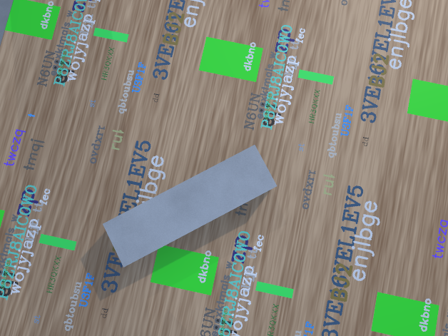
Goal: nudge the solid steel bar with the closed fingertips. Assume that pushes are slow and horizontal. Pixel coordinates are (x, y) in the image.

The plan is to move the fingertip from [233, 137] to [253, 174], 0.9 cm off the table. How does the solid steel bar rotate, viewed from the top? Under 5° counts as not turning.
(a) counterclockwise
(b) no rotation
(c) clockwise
c

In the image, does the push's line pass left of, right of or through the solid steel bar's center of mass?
Right of it

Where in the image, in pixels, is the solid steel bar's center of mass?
[192, 204]

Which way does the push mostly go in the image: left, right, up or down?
down
